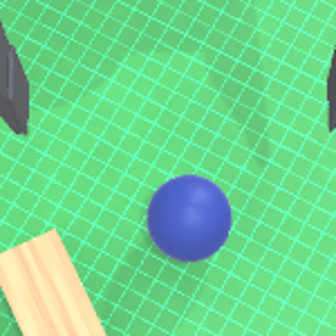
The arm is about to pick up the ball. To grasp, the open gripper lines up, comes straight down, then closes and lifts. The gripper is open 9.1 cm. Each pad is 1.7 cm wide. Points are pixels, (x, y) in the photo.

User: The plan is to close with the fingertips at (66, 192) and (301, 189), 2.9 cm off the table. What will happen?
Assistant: It slips out of the fingers as they lift.
